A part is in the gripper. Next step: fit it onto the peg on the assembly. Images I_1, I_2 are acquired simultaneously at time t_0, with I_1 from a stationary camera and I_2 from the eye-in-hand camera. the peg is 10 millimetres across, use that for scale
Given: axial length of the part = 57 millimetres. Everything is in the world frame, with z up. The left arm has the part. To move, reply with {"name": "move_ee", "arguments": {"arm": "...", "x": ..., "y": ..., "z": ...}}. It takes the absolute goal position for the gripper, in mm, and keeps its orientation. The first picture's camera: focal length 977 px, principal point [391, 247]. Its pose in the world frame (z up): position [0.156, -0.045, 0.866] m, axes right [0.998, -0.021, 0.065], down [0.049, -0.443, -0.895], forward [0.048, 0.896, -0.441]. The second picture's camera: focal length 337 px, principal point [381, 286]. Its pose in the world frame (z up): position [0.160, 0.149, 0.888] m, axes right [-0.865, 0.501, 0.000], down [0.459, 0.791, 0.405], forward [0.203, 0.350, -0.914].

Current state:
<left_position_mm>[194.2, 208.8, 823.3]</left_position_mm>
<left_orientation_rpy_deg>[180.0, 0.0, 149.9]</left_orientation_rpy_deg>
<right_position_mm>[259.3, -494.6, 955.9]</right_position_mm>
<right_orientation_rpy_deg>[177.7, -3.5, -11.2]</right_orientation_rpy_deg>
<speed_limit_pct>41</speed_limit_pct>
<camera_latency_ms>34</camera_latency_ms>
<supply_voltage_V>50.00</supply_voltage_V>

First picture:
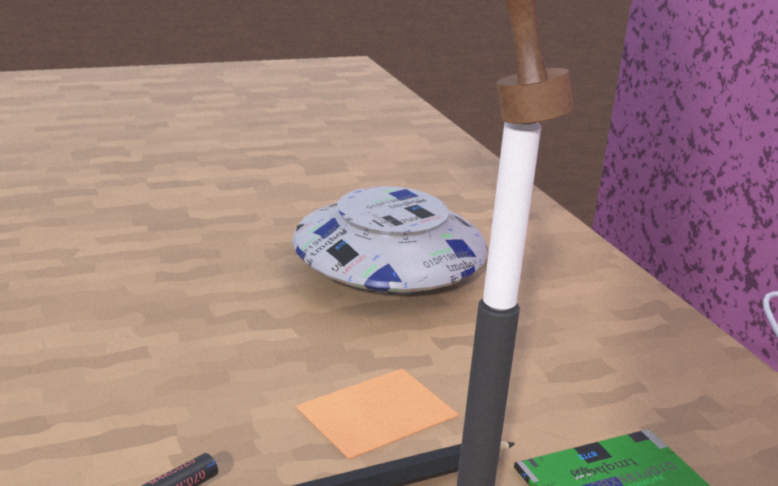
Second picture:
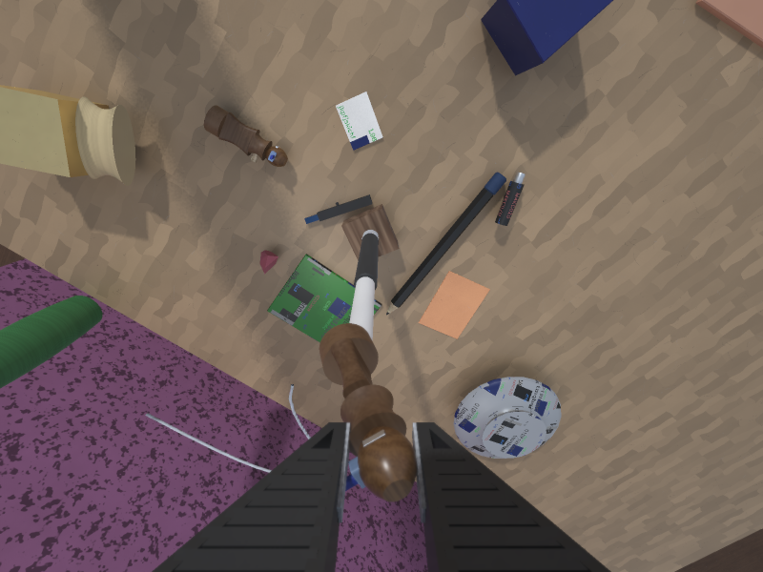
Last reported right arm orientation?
[177.7, -3.5, -11.2]
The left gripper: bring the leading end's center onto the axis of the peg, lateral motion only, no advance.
{"name": "move_ee", "arguments": {"arm": "left", "x": 191.3, "y": 213.1, "z": 823.3}}
